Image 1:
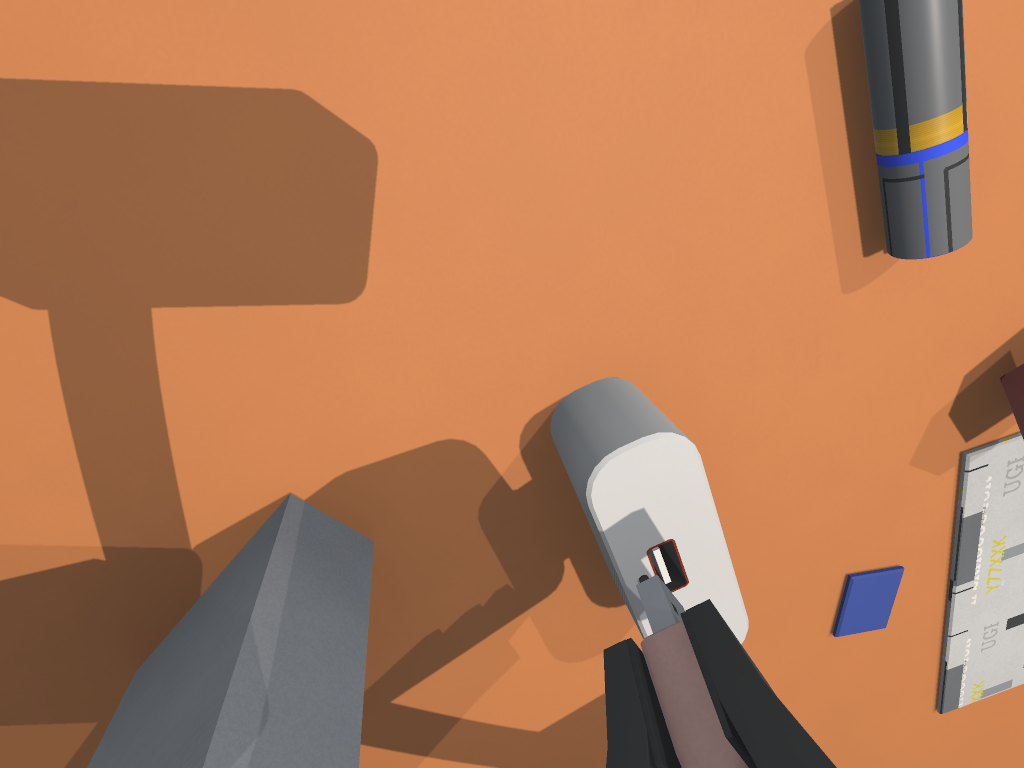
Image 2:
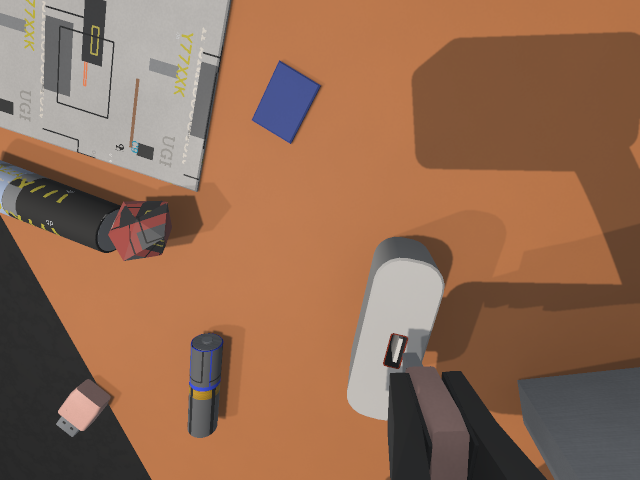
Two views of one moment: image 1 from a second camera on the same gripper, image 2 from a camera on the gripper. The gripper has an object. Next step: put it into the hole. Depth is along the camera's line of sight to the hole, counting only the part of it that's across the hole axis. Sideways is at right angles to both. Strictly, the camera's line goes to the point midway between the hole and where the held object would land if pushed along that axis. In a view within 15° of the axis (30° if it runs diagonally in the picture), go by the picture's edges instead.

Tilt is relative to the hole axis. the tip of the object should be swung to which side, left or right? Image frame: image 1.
left
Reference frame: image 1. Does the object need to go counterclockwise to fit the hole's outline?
No
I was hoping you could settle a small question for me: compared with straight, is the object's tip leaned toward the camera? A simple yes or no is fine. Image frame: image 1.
Yes
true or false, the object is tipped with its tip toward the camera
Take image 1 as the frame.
true
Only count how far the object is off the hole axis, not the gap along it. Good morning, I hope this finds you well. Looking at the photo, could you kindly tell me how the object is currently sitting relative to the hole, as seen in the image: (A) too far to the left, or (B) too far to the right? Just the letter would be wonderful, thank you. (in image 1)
A
